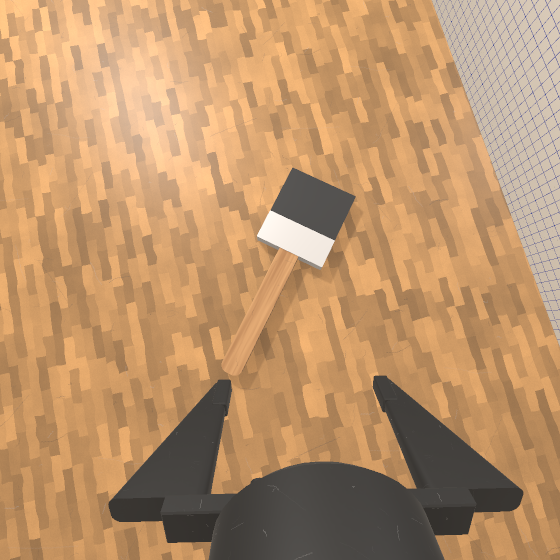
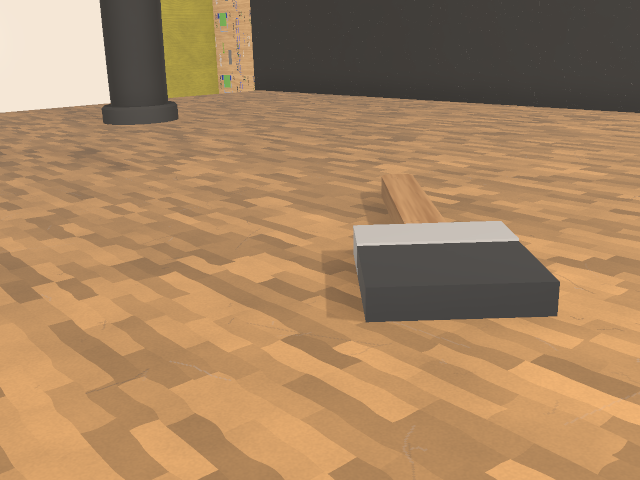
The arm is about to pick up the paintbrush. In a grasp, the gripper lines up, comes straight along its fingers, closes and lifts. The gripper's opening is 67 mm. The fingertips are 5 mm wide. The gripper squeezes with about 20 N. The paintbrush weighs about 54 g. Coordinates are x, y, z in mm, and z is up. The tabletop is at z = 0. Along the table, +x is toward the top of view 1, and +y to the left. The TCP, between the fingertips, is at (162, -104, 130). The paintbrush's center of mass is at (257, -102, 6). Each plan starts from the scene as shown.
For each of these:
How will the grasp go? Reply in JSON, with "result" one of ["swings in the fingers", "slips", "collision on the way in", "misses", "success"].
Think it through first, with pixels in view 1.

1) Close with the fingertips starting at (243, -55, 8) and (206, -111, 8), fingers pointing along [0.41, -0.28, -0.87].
Open fingertips: (236, 265) and (300, 309)
Their height above the table: 8 mm
Way in: clear.
The fingers overlap it by 5 mm from their tips.
Width at the pads: 18 mm
Once gripped, the pads press on it about 5° from head-on.
Weight: about 54 g
Center of mass: (290, 250)
The pads can hold that.
Answer: {"result": "success"}

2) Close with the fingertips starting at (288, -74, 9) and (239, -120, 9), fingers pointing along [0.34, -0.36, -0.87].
Open fingertips: (258, 215) and (311, 269)
Their height above the table: 9 mm
Way in: clear.
The fingers overlap it by 5 mm from their tips.
Width at the pads: 45 mm
Once gripped, the pads press on it about 25° from head-on.
Weight: about 54 g
Center of mass: (290, 250)
The pads can hold that.
Answer: {"result": "success"}
